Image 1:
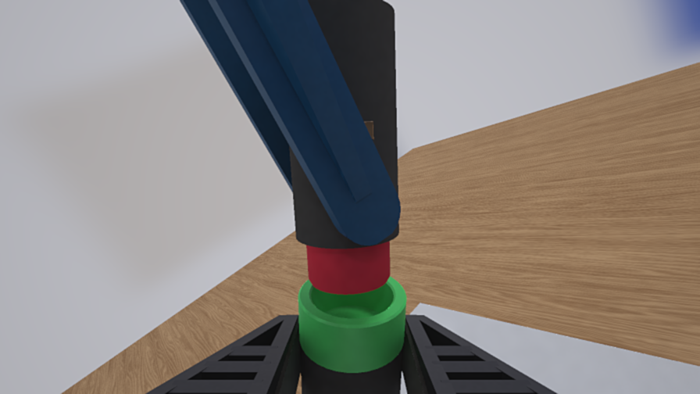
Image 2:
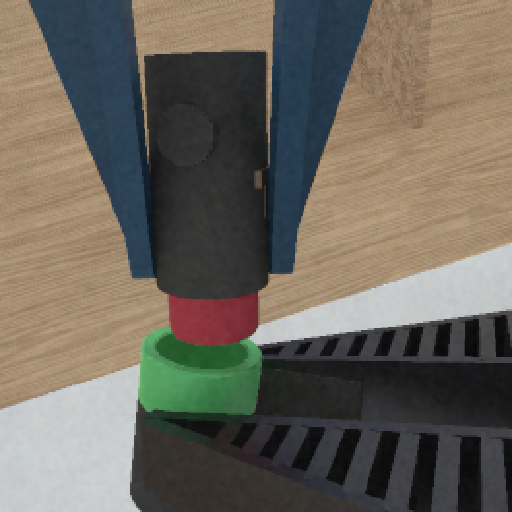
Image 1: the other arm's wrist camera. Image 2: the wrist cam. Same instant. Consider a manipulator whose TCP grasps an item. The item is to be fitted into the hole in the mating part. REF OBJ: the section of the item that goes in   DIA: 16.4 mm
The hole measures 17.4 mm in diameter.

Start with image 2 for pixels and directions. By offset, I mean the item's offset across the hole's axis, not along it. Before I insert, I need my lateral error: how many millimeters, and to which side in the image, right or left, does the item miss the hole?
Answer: 1.8 mm, right

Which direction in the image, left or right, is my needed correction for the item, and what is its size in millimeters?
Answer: Left, 1.8 mm

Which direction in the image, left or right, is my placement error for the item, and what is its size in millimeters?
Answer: Right, 1.8 mm

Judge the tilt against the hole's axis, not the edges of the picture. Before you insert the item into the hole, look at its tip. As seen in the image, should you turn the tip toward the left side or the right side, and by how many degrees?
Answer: The left side, 8 degrees

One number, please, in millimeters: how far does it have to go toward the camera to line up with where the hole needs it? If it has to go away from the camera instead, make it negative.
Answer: -1.3 mm
